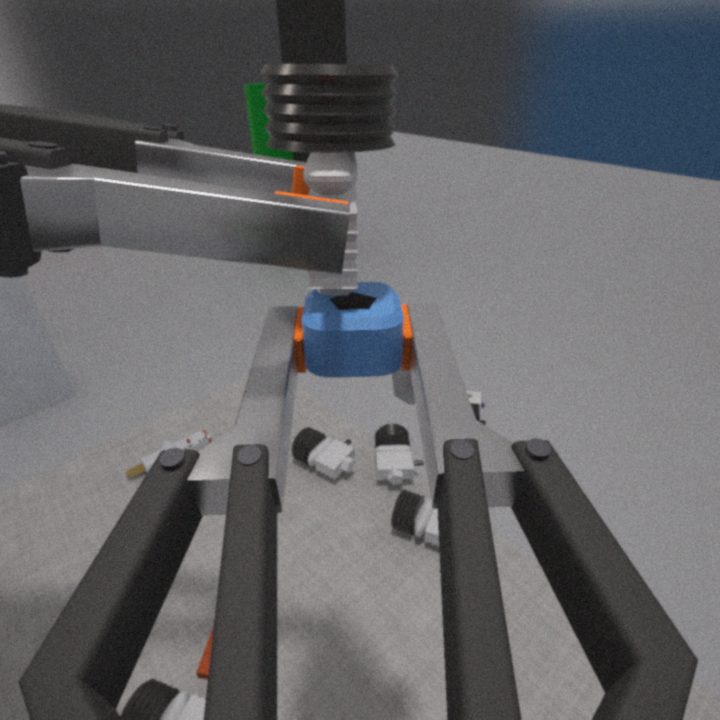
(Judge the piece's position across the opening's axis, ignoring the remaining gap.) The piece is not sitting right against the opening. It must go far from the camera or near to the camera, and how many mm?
Near to the camera, by 7.9 mm.
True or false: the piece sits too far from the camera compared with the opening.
True
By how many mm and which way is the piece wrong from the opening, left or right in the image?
5.0 mm left
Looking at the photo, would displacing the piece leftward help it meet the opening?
No
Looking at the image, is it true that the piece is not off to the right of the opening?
Yes
